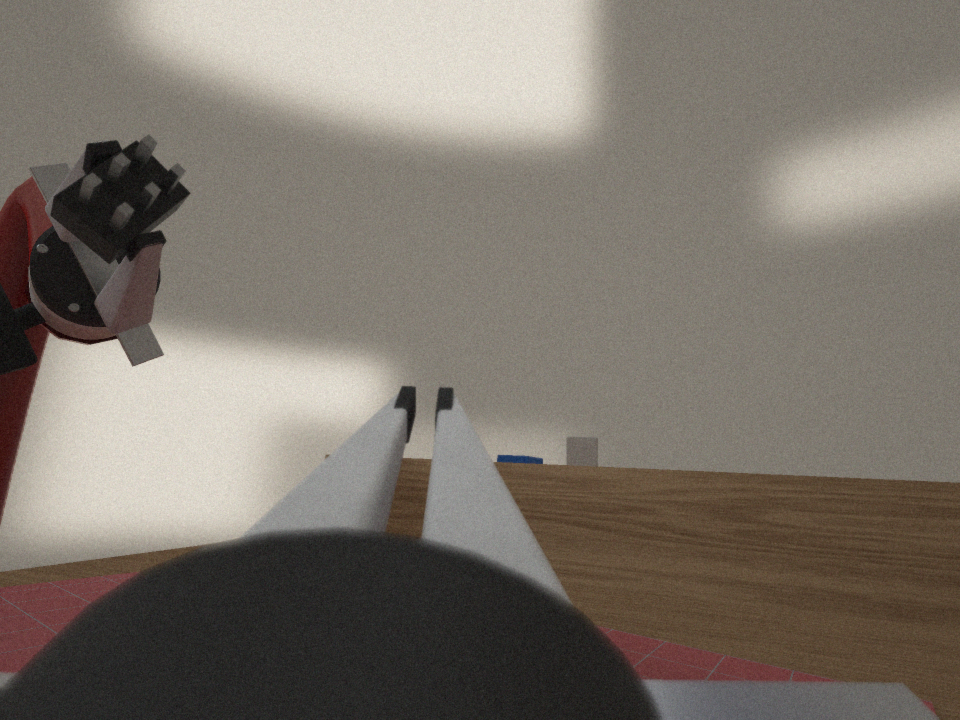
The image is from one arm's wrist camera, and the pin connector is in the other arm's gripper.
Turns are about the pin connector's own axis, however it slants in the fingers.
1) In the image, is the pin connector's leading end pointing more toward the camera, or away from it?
toward
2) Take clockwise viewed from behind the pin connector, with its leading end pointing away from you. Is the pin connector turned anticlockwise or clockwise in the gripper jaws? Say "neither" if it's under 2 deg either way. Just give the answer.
clockwise
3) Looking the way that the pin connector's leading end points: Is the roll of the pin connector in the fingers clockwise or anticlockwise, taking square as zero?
clockwise
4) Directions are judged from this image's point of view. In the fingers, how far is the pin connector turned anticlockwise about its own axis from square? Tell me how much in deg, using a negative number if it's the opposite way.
24.8
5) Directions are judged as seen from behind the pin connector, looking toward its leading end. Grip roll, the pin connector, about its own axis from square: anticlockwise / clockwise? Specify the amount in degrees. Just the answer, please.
clockwise, 24.8 deg
